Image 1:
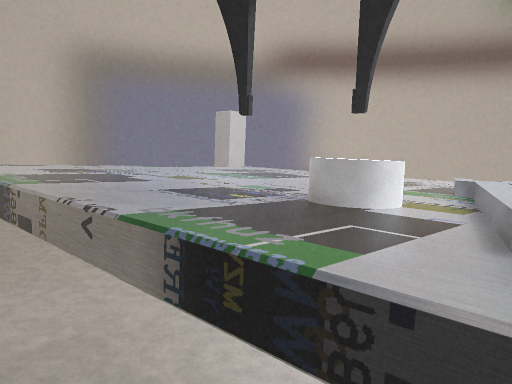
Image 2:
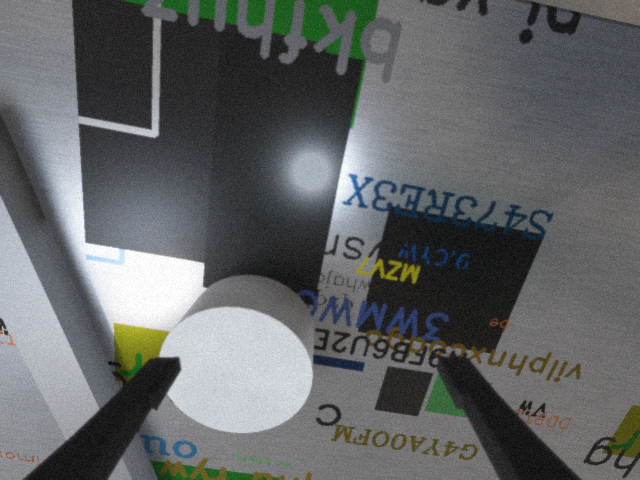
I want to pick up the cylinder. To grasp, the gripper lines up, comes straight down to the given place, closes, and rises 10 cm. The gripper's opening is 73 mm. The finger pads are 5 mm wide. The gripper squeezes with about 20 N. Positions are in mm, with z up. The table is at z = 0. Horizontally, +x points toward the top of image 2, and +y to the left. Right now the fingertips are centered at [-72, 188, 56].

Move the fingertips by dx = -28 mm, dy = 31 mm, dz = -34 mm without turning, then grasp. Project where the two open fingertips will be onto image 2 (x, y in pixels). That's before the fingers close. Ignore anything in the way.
[154, 362] and [326, 361]

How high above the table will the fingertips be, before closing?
22 mm

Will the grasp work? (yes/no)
yes

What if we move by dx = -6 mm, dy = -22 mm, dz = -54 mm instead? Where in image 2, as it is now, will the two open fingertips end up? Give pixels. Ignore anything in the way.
[282, 293] and [440, 293]

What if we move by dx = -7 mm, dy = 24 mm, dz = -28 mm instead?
[155, 326] and [345, 326]
